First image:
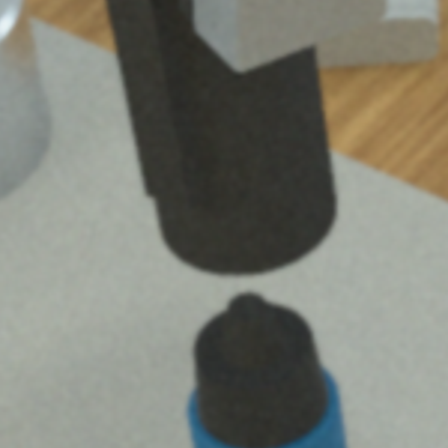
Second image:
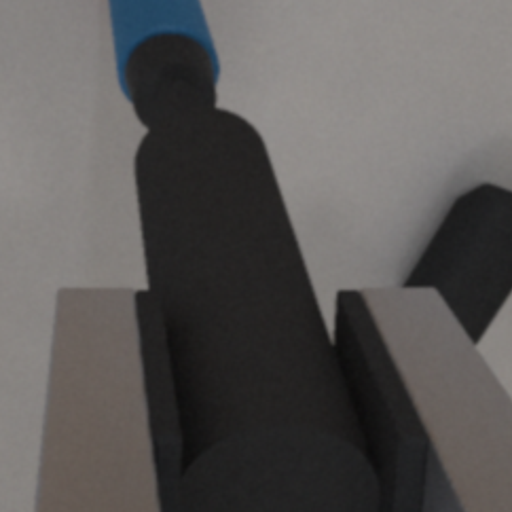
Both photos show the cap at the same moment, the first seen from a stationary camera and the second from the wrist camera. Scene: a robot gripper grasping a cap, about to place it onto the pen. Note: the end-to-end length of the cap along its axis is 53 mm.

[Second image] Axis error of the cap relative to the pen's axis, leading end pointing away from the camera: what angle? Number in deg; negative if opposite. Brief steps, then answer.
Leading end at (200, 163)
50 mm back along its center line: (269, 471)
If it were straight, that would be at (272, 468)
The difference has a component of 2.4 px farther from the camera
At about 8.24 px/mm, that's 2.4 / 8.24 = 0.3 mm
Its rear end leans asin(0.3 / 50) = 0° that way
So: 0
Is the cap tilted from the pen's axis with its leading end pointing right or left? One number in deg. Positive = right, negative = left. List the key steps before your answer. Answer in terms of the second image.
Leading end at (200, 163)
50 mm back along its center line: (269, 471)
If it were straight, that would be at (272, 468)
The difference has a component of 3.8 px left
At about 10.85 px/mm, that's 3.8 / 10.85 = 0.4 mm
Its rear end leans asin(0.4 / 50) = 0° that way
So: 0
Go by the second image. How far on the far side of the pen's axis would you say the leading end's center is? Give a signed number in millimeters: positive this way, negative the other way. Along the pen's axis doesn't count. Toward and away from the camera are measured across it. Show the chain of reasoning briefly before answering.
The second image: leading end at (200, 163), pen at (179, 120)
The first image: leading end at (248, 215), pen at (247, 306)
Let g be the gap along the axis, d the offset away from the second image's camera, and s the offset to the right in the second image
s ≈ 1.6 mm
In the second image it looks 6.3 mm out along the axis: 0.52 g + 0.85 d - 0.01 s = 6.3
In the first image it looks 9.1 mm out along the axis: 0.71 g - 0.43 d - 0.55 s = 9.1
Solving: g = 13.5 mm, d = -0.9 mm
So: -0.9
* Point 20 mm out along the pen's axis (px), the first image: (223, 166)
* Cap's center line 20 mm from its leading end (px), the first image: (222, 66)
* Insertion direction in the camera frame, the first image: [0.10, 0.72, 0.69]
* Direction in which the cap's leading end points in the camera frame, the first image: [0.11, 0.72, 0.69]
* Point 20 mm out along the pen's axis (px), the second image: (196, 199)
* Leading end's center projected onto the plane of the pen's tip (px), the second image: (188, 113)
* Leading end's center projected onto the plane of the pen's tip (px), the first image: (263, 308)
